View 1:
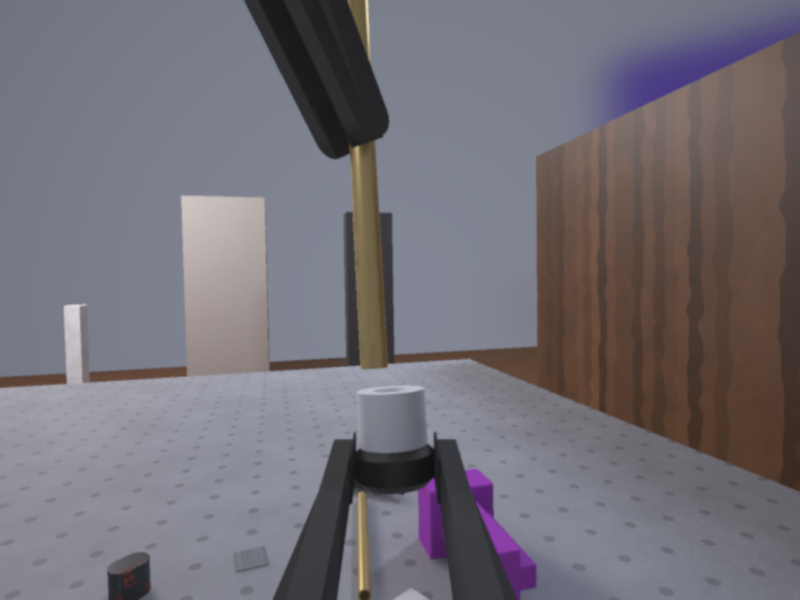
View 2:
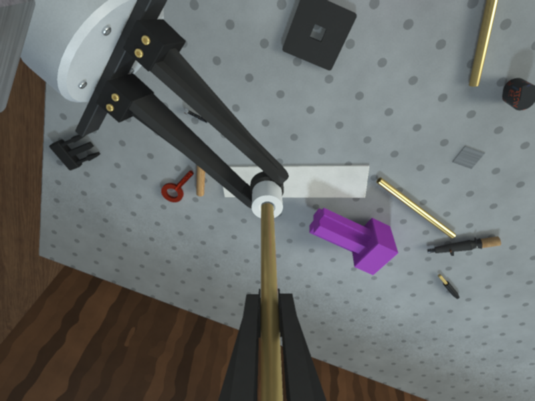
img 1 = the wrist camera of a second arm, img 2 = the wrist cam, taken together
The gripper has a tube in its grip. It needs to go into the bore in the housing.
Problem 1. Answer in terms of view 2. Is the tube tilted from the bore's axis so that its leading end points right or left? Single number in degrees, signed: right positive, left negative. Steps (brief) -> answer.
Leading end at (267, 208)
50 mm back along its center line: (269, 285)
If it were straight, that would be at (268, 284)
The difference has a component of 0.5 px right
At about 2.36 px/mm, that's 0.5 / 2.36 = 0.2 mm
Its rear end leans asin(0.2 / 50) = 0° that way
=> 0
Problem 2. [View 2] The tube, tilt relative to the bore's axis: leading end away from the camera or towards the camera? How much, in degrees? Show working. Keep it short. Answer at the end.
Leading end at (267, 208)
50 mm back along its center line: (269, 285)
If it were straight, that would be at (268, 284)
The difference has a component of 0.6 px away from the camera
At about 1.43 px/mm, that's 0.6 / 1.43 = 0.4 mm
Its rear end leans asin(0.4 / 50) = 0° that way
=> 0°
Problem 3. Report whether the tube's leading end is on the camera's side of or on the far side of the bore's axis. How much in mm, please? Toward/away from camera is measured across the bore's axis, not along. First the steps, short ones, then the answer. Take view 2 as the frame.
View 2: leading end at (267, 208), bore at (267, 207)
View 1: leading end at (374, 368), bore at (390, 389)
Let g be the gap along the axis, d the offset away from view 2's camera, and s the offset to the right in view 2
s ≈ 0.0 mm
In view 2 it looks 0.2 mm out along the axis: 0.65 g + 0.76 d = 0.2
In view 1 it looks 5.8 mm out along the axis: 0.99 g + 0.07 d + 0.09 s = 5.8
Solving: g = 6.2 mm, d = -5.1 mm
=> Camera's side, 5.1 mm
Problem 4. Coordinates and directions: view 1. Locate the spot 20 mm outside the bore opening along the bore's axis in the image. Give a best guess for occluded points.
(385, 314)
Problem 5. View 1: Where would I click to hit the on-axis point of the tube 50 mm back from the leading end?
(364, 179)
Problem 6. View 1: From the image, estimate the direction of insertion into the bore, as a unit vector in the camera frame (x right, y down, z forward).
[0.06, 0.99, -0.08]
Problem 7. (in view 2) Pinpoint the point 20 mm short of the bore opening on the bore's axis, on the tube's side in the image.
(267, 232)
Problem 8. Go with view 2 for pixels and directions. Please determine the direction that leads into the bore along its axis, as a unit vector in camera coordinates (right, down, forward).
[0.00, -0.62, 0.78]
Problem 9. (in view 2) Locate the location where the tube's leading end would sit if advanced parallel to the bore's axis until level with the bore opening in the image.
(267, 200)
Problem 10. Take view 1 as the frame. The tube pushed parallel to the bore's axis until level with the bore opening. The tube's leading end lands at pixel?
(375, 392)
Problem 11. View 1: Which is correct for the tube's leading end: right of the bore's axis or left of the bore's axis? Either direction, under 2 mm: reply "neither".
Left
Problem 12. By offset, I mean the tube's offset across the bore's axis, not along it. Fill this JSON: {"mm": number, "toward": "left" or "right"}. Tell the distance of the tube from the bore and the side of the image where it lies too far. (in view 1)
{"mm": 3.9, "toward": "left"}
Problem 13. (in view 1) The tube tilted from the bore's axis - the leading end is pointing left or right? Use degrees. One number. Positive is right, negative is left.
0
